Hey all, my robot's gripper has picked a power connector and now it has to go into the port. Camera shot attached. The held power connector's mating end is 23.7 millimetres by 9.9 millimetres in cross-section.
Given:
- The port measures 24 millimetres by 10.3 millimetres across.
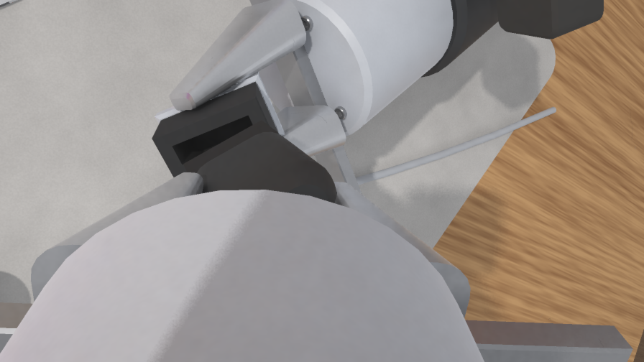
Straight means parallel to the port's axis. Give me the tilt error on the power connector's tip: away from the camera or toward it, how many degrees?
Away from the camera, 8.5°
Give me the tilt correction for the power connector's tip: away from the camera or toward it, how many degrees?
Toward the camera, 8.5°
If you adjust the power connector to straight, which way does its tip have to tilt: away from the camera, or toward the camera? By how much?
Toward the camera, 8.5 degrees
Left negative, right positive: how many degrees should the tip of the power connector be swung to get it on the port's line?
12.5°
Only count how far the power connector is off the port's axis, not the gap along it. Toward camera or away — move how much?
2.6 mm away from the camera.
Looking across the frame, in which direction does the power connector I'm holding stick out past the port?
To the right.
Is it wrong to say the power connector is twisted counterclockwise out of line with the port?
No
